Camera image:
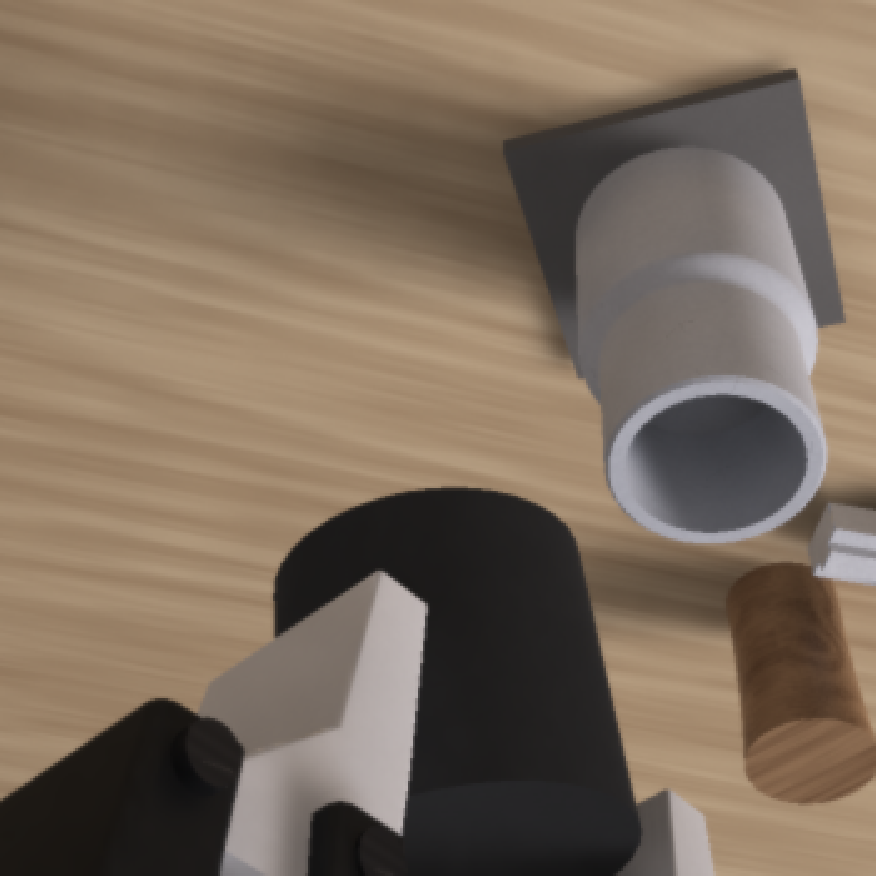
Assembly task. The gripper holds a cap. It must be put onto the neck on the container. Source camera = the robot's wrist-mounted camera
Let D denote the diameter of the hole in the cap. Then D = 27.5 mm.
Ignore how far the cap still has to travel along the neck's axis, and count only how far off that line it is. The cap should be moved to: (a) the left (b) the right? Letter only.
b

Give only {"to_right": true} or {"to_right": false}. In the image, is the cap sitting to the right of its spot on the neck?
{"to_right": false}

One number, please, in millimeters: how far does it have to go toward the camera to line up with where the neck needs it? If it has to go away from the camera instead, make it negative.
-5.8 mm

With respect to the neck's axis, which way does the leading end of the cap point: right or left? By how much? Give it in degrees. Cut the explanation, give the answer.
9° left

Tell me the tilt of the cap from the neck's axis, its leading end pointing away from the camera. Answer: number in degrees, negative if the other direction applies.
-12

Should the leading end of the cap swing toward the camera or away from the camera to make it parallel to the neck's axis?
away

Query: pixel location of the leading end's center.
(428, 579)

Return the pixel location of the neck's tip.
(715, 466)

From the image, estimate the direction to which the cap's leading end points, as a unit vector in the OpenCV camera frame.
[-0.15, -0.70, 0.70]

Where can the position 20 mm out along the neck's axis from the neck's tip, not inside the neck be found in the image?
(734, 588)

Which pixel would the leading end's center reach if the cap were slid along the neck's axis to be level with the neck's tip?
(443, 436)
